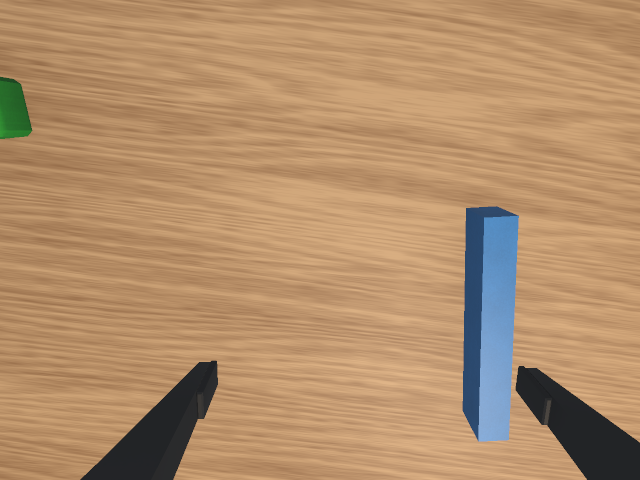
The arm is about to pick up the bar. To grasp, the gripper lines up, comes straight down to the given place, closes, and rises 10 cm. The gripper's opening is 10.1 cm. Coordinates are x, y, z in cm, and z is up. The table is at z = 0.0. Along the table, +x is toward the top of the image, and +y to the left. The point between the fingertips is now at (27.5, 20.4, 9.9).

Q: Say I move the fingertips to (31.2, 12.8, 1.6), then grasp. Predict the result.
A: It's held firmly, and lifts cleanly.

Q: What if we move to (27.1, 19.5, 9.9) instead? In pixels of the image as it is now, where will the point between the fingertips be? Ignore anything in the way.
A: (392, 386)

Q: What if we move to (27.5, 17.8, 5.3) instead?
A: (414, 319)

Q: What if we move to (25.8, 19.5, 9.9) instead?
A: (391, 418)

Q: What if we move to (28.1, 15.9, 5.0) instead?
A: (457, 303)

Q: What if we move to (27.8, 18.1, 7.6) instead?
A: (419, 337)

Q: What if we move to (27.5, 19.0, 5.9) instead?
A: (390, 325)

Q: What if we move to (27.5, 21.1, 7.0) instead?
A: (342, 336)
